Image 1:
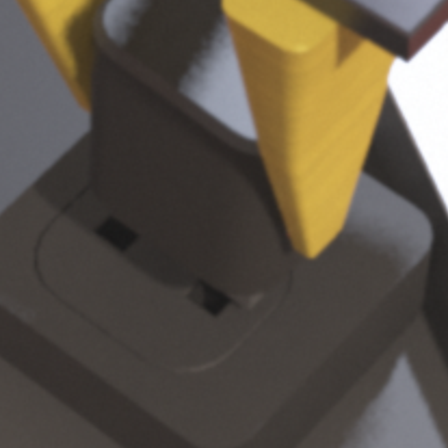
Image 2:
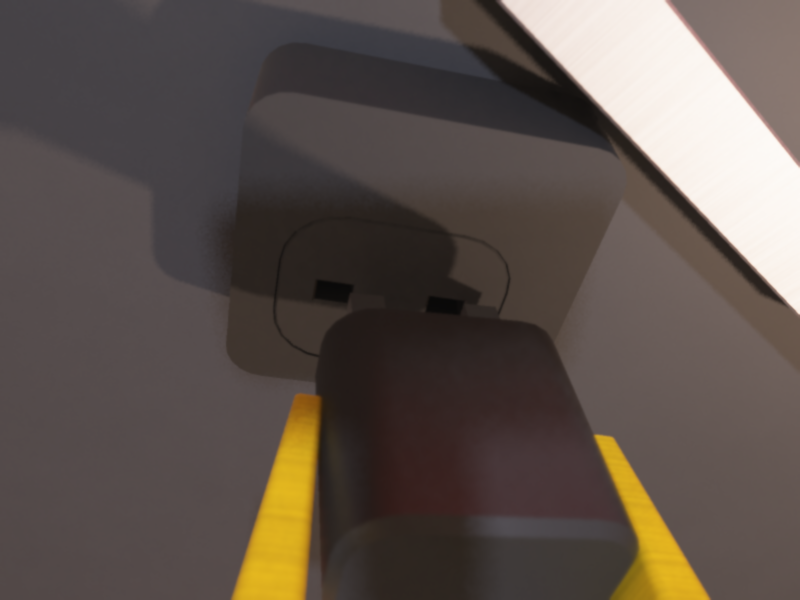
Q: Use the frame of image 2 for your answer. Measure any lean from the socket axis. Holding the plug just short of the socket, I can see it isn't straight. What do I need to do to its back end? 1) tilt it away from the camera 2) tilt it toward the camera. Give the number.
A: 1
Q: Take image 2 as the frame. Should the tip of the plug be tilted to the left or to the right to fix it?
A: The tip should be tilted to the right.
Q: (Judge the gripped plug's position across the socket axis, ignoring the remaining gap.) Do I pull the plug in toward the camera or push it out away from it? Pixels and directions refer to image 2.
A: Push it out away from the camera, 1.2 mm.
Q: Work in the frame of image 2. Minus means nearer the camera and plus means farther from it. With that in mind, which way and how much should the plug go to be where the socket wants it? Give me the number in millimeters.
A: +1.2 mm
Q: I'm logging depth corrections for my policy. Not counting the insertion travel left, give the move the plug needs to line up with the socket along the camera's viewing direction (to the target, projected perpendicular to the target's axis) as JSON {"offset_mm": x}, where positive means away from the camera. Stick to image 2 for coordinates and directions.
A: {"offset_mm": 1.2}
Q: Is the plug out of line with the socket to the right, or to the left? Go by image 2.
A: right
